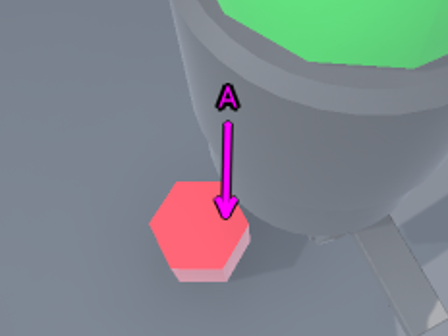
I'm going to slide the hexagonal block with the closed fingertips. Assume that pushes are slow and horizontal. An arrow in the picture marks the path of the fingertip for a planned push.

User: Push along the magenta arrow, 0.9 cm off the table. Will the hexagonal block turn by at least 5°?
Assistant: Yes
